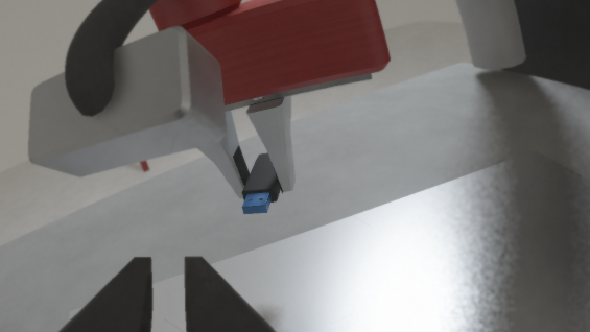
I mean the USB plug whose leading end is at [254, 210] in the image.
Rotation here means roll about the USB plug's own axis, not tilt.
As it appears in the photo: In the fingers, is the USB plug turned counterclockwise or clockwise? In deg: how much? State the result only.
clockwise, 5°
